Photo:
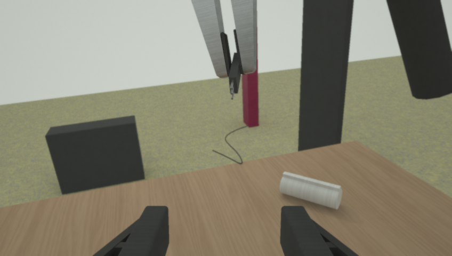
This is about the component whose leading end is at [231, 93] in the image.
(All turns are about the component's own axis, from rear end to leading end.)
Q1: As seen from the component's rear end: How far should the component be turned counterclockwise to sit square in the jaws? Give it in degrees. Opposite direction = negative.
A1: -11
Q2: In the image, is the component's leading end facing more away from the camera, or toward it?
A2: Toward
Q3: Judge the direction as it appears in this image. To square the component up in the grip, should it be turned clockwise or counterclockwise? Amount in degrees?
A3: Counterclockwise, 11°
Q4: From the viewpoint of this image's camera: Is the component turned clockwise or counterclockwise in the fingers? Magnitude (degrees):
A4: Clockwise, 11°
